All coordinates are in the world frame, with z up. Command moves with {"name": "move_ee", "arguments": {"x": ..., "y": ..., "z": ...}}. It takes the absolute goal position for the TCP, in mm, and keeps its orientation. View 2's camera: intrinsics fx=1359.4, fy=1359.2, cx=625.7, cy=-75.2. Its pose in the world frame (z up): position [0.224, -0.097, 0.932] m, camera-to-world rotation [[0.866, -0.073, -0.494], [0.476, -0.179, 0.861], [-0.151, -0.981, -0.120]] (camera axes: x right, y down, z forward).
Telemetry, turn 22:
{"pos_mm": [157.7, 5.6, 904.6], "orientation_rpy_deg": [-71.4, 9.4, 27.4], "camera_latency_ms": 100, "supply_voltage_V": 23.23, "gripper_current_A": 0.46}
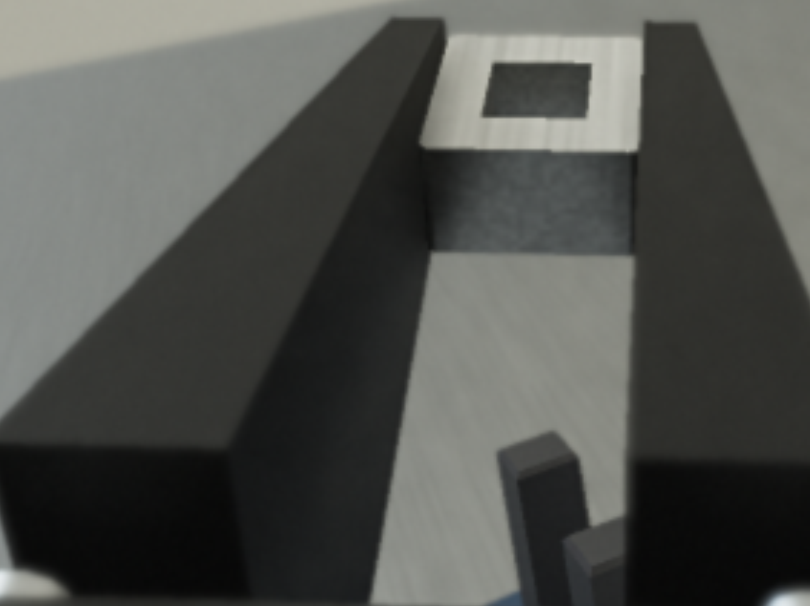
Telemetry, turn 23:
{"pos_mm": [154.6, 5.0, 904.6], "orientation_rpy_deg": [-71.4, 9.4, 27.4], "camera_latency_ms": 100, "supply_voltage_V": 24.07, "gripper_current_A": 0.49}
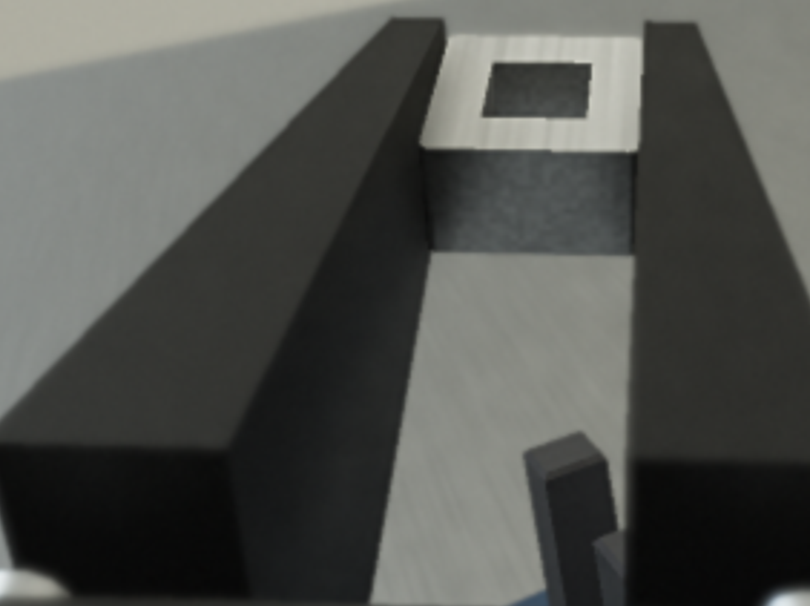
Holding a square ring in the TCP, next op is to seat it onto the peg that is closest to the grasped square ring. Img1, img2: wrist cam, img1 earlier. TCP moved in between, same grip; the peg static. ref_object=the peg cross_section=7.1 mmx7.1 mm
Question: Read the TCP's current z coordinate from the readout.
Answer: 904.6 mm
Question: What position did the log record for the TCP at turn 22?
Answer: [157.7, 5.6, 904.6]
